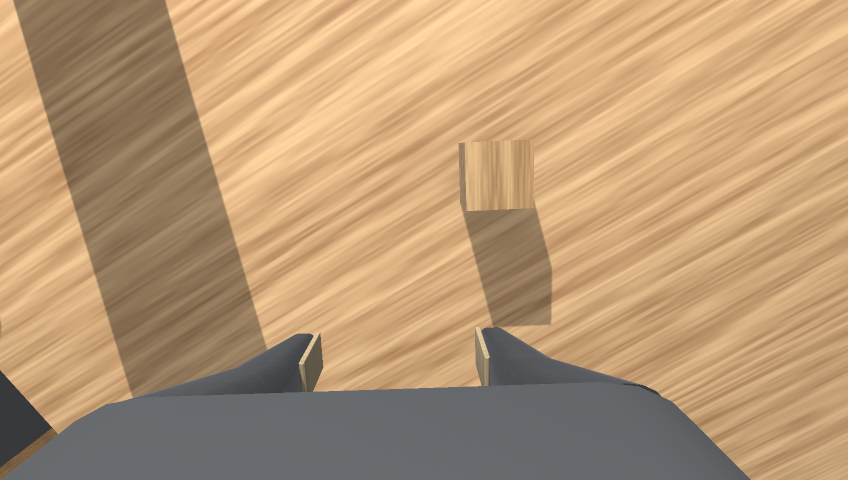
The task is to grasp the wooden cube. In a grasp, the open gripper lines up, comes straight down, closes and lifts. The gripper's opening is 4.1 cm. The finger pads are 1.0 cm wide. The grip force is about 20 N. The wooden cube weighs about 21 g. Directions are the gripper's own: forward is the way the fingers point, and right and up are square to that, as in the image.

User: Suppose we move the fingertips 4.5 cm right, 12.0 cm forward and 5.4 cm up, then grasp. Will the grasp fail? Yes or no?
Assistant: No

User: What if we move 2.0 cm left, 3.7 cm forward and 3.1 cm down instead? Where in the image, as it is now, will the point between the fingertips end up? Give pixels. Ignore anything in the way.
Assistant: (352, 381)

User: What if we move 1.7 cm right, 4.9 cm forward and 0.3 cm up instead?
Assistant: (450, 279)

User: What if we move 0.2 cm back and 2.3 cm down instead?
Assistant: (401, 428)

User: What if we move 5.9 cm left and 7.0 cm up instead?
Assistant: (131, 79)

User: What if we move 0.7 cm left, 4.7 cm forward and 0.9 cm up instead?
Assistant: (385, 266)

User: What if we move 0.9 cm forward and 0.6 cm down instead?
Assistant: (401, 353)

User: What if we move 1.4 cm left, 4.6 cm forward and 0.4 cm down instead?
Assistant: (367, 302)
